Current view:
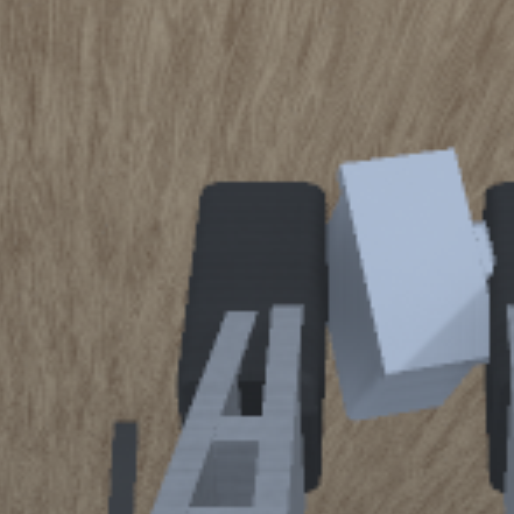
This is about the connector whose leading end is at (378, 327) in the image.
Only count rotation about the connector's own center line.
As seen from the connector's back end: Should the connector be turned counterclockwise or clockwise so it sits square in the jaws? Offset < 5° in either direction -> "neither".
clockwise
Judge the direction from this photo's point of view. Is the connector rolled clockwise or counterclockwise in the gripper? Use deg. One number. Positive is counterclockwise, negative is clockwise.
12
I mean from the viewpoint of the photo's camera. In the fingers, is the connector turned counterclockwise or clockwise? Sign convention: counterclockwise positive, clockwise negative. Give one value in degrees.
12
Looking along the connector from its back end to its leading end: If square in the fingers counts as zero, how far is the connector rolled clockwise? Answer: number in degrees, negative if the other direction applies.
-12
